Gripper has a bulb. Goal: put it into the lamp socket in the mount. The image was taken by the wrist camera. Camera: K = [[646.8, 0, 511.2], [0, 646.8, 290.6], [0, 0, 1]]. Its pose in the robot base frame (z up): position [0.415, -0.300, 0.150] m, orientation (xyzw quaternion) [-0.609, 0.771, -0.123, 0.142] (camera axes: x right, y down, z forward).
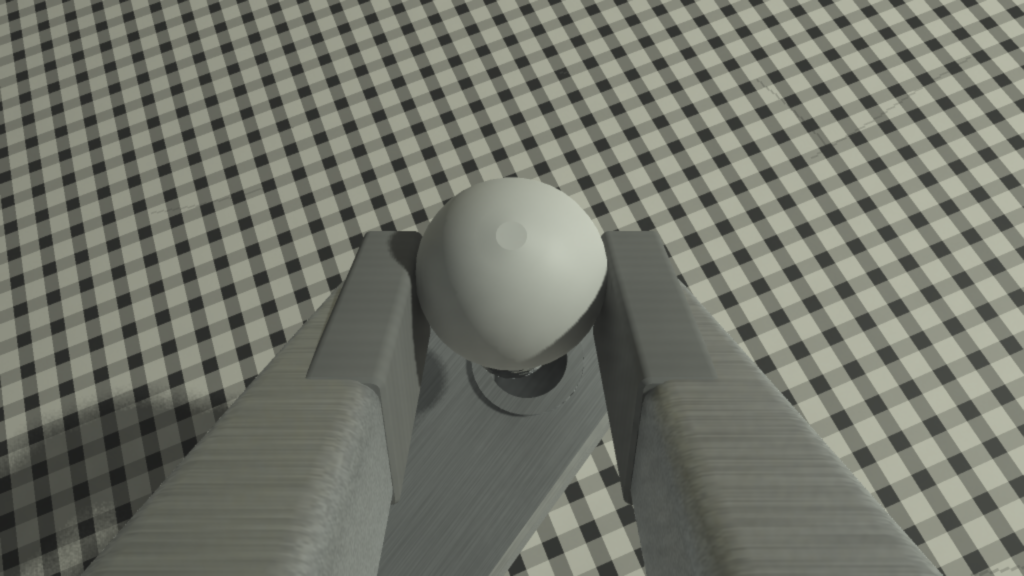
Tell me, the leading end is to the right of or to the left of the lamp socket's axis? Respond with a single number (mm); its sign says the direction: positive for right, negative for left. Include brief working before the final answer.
Leading end at (511, 337), lamp socket at (527, 358)
Gap along the axis ≈ 18.6 mm
Pushed straight in, it lands at (517, 362)
Its miss has a component of 10.3 px left
Scale that way ≈ 4.5 px/mm
Offset = 10.3 / 4.5 = 2.3 mm
So: -2.3
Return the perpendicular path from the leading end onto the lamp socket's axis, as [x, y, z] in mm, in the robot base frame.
[0.3, -2.3, 0.0]
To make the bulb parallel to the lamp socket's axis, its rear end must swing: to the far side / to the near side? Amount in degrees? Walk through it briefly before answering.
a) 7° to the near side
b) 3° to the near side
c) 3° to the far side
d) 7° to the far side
If it were straight, the bulb would be seen about 18° from end-on
It's seen about 15° from end-on
Its rear end leans 18 - 15 = 3° to the near side, so its leading end points to the far side
So: c
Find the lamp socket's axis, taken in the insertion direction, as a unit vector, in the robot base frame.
[0.00, 0.00, -1.00]
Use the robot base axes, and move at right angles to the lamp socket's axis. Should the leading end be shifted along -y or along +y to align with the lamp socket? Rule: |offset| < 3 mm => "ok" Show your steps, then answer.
Move right ≈ 2.3 mm, along [-0.03, -1.00, 0.00]
Move to the far side ≈ 0.4 mm, along [1.00, -0.03, 0.00]
y: 2.3 × -1.0 + 0.4 × -0.03 = -2.3 mm
So: ok
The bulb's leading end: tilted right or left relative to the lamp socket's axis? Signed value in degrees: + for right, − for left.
-3
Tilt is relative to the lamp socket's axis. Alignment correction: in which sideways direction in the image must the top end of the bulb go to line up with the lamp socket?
Left
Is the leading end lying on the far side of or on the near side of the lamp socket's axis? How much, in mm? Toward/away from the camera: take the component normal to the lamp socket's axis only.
near side, 0.4 mm
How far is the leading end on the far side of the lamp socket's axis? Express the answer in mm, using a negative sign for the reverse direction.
-0.4
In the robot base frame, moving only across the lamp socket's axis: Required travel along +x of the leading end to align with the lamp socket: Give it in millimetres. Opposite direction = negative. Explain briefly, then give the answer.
Move right ≈ 2.3 mm, along [-0.03, -1.00, 0.00]
Move to the far side ≈ 0.4 mm, along [1.00, -0.03, 0.00]
x: 2.3 × -0.03 + 0.4 × 1.0 = 0.3 mm
So: 0.3
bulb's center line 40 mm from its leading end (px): (511, 261)
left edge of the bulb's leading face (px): (473, 344)
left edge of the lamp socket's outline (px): (488, 366)
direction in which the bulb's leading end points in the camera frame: [0.00, 0.33, 0.94]
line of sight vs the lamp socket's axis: 16°
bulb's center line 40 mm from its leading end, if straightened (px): (491, 251)
